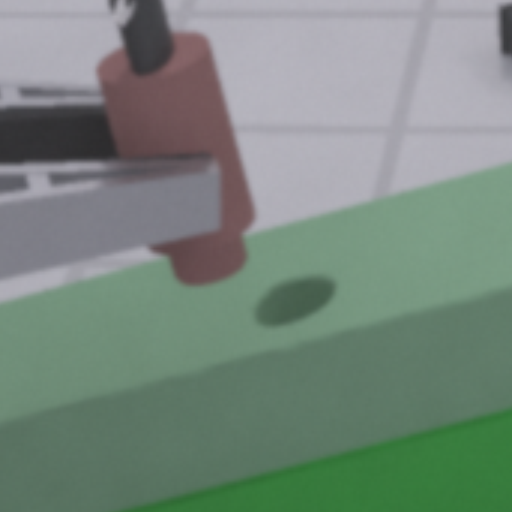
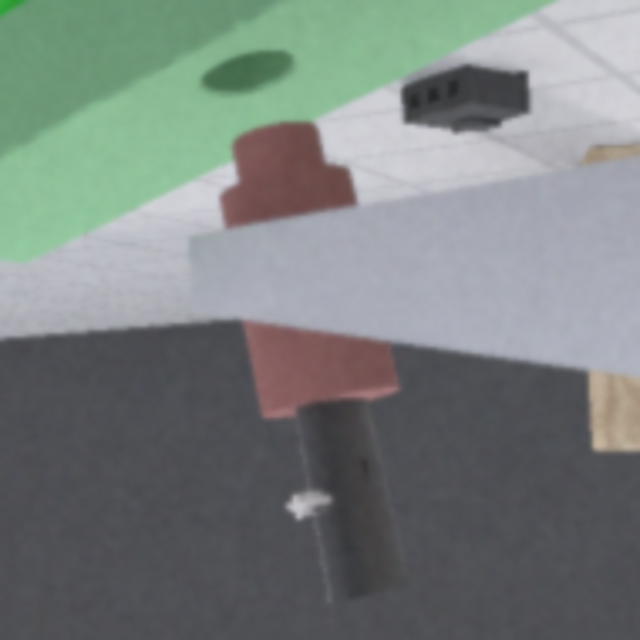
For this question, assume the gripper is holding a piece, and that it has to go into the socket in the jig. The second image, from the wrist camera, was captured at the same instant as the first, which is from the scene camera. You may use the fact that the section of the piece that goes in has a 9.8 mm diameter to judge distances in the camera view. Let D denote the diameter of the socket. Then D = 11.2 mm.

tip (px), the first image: (211, 267)
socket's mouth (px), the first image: (293, 299)
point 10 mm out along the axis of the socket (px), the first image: (268, 235)
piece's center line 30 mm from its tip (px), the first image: (152, 55)
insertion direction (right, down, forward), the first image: [0.31, 0.88, 0.36]
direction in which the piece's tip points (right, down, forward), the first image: [0.22, 0.92, 0.32]
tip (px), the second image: (274, 135)
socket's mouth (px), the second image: (248, 74)
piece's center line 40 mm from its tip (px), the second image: (350, 497)
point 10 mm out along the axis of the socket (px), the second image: (269, 150)
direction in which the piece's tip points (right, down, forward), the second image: [-0.20, -0.96, 0.18]
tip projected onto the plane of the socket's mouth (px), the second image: (247, 35)
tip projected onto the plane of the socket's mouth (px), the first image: (243, 347)
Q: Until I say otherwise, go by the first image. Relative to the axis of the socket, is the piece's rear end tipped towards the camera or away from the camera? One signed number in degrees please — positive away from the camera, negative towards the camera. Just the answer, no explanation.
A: +1
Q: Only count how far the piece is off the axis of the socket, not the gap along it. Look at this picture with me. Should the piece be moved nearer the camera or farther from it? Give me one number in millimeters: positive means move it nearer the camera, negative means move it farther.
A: -6.8 mm
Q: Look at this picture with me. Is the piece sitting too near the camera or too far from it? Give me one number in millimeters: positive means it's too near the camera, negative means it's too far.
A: +6.8 mm
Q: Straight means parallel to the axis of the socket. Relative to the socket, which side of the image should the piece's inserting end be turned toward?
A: Right
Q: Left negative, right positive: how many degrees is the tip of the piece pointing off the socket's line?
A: -6°
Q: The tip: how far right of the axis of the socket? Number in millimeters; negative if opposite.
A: -8.3
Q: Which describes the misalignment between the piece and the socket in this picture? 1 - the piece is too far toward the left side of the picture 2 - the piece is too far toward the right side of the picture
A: 1
